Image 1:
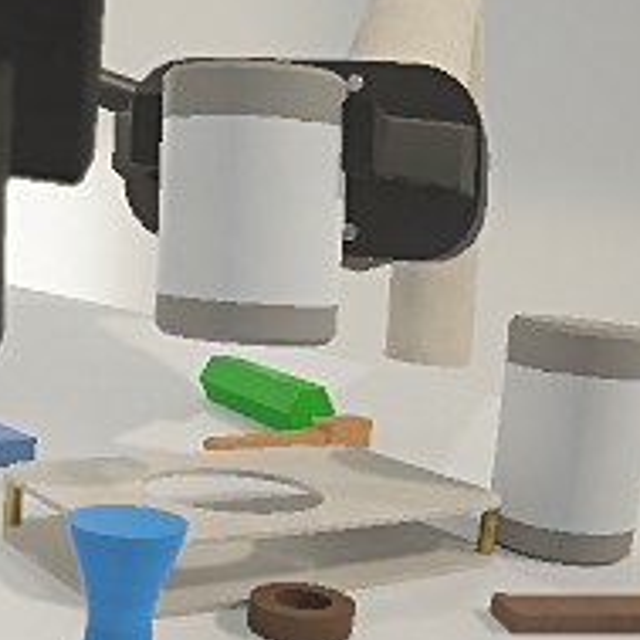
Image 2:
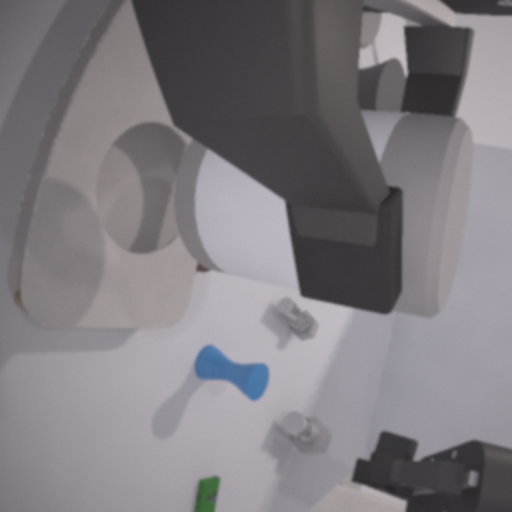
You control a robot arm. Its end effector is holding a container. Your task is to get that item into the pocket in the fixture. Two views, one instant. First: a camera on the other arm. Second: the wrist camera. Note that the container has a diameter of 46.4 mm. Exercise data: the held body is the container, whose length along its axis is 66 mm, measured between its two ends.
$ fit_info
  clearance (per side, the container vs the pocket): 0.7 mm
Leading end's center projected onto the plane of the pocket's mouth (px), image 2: (151, 188)
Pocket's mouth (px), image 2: (151, 188)
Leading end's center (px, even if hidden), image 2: (228, 192)
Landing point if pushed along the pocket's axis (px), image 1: (232, 489)
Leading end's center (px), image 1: (244, 336)
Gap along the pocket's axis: 39.6 mm
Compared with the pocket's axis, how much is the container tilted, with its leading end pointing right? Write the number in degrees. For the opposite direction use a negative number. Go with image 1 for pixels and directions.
0
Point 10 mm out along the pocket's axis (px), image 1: (236, 451)
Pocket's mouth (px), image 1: (233, 489)
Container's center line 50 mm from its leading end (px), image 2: (390, 210)
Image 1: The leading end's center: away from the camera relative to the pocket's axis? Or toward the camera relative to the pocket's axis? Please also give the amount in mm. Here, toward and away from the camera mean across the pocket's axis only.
0.0 mm
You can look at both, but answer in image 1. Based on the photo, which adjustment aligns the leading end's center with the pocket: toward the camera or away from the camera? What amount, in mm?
0.0 mm
